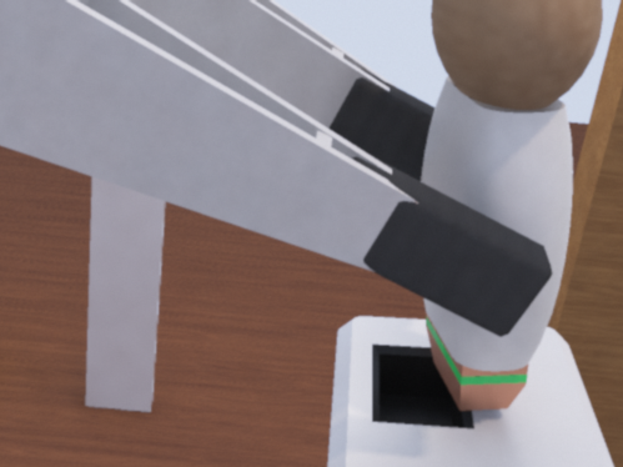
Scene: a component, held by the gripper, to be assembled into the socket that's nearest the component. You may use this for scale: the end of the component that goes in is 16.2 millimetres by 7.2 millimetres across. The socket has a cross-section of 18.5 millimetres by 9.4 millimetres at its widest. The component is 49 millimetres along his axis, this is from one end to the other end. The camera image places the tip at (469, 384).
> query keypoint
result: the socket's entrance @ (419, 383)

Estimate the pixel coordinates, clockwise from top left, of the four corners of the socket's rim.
(379, 347), (454, 351), (465, 424), (379, 418)

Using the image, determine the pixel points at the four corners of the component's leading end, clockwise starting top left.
(434, 362), (477, 361), (507, 408), (460, 410)

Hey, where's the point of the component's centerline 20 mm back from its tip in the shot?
(487, 222)

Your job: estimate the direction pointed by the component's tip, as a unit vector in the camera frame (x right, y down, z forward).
[0.03, 0.89, 0.46]

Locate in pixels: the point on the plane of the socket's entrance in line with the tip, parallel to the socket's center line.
(468, 391)

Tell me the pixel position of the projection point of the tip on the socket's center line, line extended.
(420, 376)

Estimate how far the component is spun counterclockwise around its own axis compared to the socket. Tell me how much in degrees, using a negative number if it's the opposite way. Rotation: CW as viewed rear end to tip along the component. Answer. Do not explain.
+11

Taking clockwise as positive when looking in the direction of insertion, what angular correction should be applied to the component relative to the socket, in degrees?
11°

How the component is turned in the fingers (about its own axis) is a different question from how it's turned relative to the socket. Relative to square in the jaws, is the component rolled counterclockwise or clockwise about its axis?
counterclockwise

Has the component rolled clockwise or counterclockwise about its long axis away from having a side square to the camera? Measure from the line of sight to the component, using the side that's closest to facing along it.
counterclockwise

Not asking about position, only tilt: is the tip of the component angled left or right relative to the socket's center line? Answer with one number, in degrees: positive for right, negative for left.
+1

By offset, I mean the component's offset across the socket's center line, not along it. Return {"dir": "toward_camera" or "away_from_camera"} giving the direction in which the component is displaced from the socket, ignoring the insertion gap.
{"dir": "toward_camera"}

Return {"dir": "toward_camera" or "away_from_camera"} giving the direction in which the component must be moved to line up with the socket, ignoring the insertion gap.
{"dir": "away_from_camera"}

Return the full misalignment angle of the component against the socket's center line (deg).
1

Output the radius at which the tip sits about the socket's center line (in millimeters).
5.8
